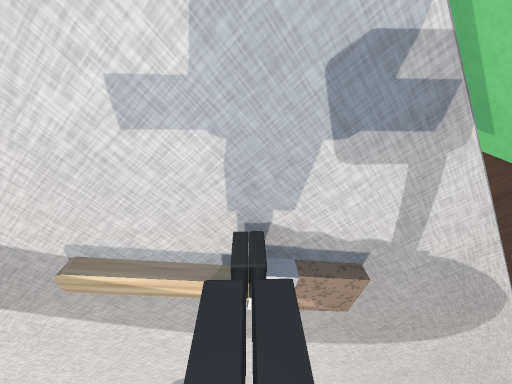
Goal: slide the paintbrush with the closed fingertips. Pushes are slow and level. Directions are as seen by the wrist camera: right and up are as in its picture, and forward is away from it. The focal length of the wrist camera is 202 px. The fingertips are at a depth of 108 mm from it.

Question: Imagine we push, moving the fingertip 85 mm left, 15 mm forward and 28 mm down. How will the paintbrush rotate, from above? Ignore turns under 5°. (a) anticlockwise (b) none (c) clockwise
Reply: a

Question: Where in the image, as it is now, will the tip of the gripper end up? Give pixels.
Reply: (109, 286)

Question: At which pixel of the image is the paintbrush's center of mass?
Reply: (242, 283)

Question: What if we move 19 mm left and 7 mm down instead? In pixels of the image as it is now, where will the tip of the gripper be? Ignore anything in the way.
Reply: (213, 261)

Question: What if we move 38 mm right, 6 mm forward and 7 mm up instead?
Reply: (315, 233)

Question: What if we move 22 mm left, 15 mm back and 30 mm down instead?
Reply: (199, 322)
